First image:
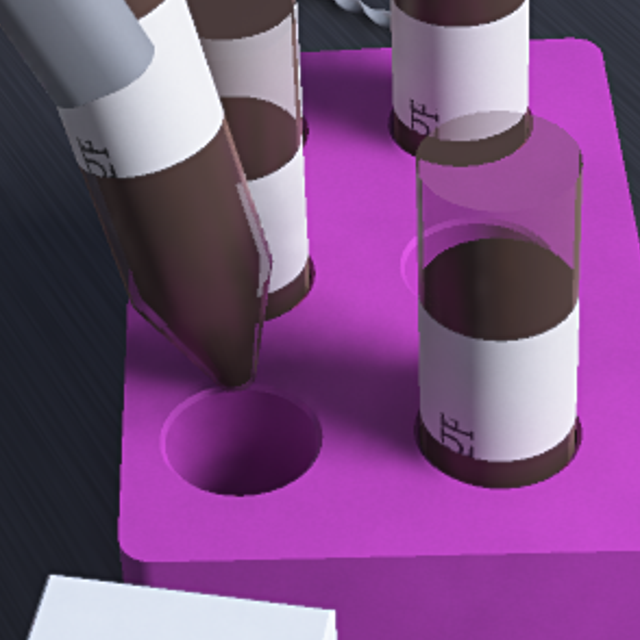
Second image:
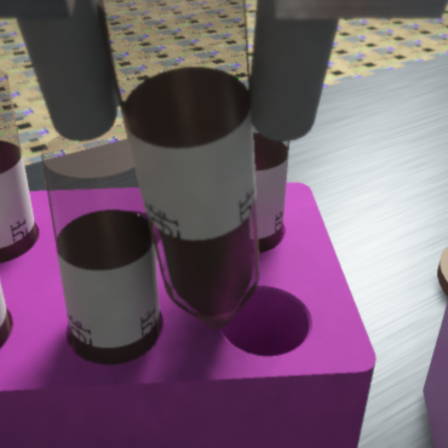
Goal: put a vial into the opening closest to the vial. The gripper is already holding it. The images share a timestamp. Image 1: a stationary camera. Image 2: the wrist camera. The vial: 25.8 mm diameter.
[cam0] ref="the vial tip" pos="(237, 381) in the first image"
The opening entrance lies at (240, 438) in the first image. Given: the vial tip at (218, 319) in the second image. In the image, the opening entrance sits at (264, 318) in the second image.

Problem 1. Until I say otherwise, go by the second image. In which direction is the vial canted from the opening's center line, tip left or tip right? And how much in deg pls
right, 4°
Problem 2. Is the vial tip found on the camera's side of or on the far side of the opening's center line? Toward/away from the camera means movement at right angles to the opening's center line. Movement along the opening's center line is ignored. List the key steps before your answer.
The second image: tip at (218, 319), opening at (264, 318)
The first image: tip at (237, 381), opening at (240, 438)
Let g be the gap along the axis, d the offset away from the second image's camera, and s the offset to the right in the second image
s ≈ -13.5 mm
In the second image it looks -1.5 mm out along the axis: 0.7 g + 0.71 d + 0.04 s = -1.5
In the first image it looks 0.3 mm across the axis (right is positive): 0.98 d - 0.19 s = 0.3
Solving: g = 1.0 mm, d = -2.3 mm
Answer: camera's side
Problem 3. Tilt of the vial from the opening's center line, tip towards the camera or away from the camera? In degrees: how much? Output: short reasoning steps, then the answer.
If it were straight, the vial would be seen about 44° from end-on
It's seen about 31° from end-on
Its top leans 44 - 31 = 13° towards the camera, so its tip points away from the camera
Answer: away, 13°
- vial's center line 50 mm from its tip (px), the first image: (155, 151)
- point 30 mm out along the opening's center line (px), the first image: (230, 309)
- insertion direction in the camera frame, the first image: [0.13, 0.79, 0.60]
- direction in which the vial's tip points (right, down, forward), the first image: [0.34, 0.82, 0.47]
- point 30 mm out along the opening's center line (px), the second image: (269, 238)
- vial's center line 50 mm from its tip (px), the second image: (201, 206)
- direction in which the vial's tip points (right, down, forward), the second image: [0.09, 0.72, 0.69]
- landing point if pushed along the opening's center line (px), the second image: (218, 322)
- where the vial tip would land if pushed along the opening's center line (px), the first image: (238, 384)
